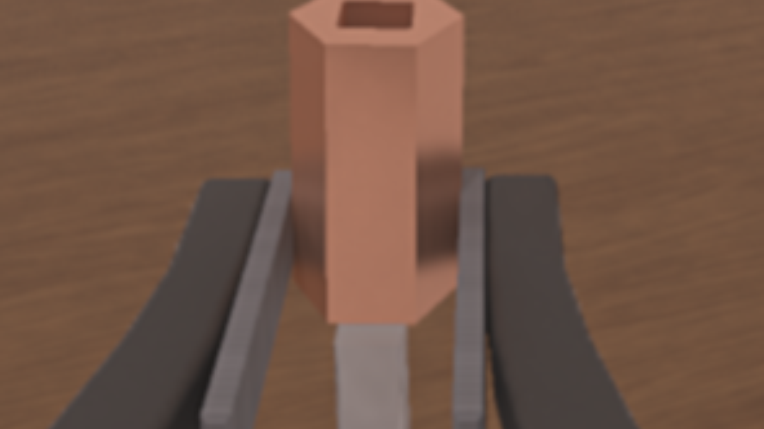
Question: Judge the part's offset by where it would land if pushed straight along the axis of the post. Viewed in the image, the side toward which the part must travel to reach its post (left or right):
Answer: Left
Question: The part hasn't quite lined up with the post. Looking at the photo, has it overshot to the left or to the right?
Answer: It has overshot to the right.
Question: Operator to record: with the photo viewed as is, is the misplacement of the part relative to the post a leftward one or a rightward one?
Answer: Rightward
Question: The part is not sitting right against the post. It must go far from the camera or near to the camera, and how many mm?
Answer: Far from the camera, by 4 mm.
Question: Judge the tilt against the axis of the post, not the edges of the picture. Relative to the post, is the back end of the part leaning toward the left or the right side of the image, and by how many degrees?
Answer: Toward the right side, 1.8 degrees
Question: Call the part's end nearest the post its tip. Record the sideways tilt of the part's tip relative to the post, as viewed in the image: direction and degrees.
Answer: Left, 1.8°
